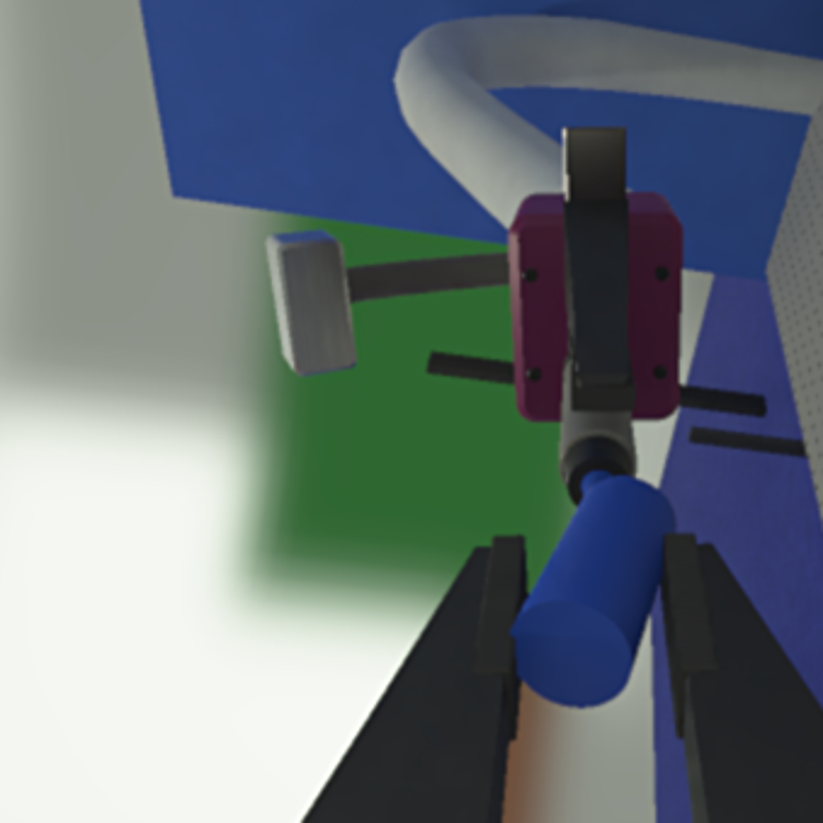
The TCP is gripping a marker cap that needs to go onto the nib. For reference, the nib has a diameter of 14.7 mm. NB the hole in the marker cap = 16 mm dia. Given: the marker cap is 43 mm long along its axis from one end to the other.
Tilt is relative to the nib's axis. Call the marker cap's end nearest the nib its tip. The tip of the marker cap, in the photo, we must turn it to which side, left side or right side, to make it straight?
left
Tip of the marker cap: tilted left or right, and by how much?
Right by 13.9°
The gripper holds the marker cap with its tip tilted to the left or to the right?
The tip is tilted to the right.
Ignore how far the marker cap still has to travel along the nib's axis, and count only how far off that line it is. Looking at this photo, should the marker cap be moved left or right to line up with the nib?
It should be moved left.
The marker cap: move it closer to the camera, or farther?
Farther
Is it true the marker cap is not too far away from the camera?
Yes
